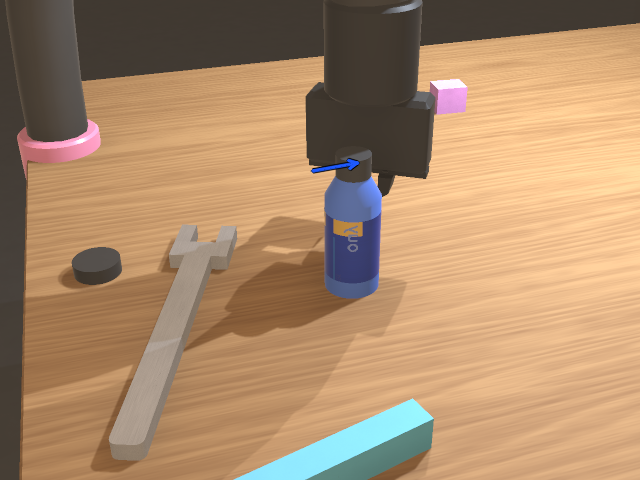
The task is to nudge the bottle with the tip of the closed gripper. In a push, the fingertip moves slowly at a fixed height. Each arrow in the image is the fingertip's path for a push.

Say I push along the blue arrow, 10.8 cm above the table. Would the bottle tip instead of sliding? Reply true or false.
true

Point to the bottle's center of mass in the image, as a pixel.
(352, 229)
